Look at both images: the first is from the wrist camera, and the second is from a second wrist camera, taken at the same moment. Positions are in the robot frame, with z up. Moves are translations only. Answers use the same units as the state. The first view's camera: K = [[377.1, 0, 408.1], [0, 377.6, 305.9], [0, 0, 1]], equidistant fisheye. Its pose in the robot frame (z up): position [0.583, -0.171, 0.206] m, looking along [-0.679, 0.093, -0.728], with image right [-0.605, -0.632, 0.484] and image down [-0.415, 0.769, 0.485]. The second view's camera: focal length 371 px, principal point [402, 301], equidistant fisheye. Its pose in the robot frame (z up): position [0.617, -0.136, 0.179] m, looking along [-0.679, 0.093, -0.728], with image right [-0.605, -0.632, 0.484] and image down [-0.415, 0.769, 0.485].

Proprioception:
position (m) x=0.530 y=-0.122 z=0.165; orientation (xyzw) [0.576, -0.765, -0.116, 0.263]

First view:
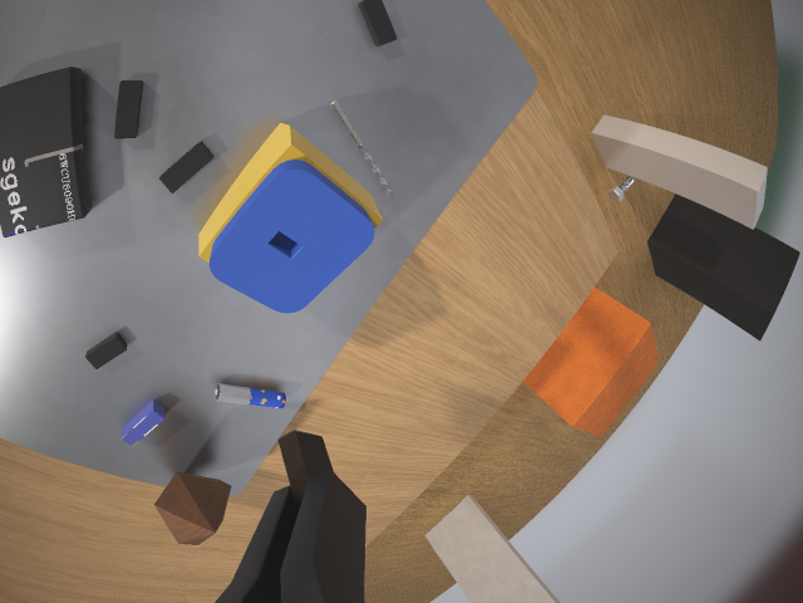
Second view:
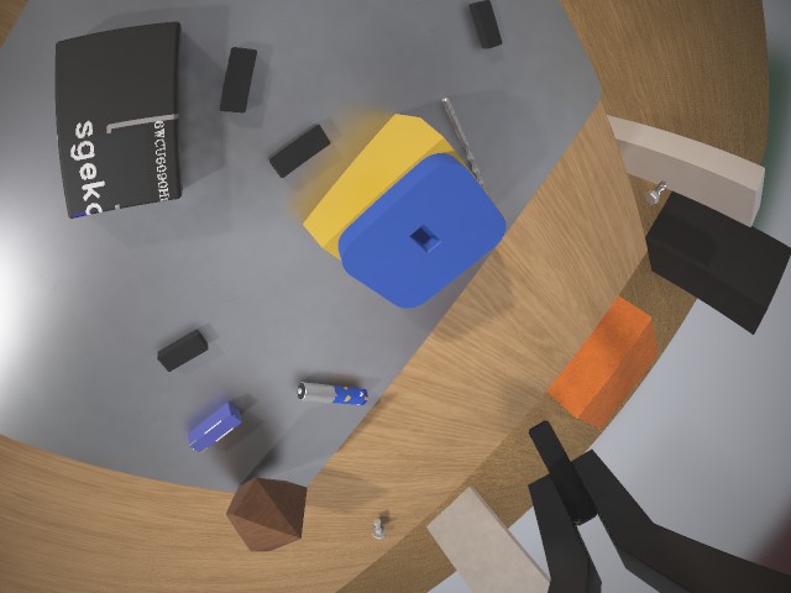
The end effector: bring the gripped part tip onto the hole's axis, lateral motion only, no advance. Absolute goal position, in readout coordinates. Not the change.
x=0.526 y=-0.120 z=0.164
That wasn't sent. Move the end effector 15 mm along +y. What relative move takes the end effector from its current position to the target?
x=0.000 y=0.015 z=0.000
